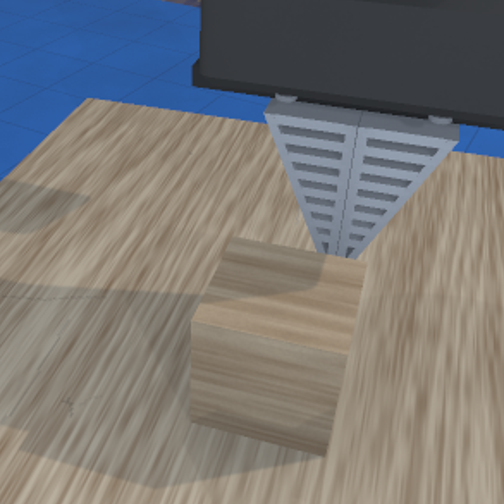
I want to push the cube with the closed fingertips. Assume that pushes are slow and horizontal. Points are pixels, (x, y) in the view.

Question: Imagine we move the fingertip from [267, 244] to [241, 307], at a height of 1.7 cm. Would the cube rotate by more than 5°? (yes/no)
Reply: yes
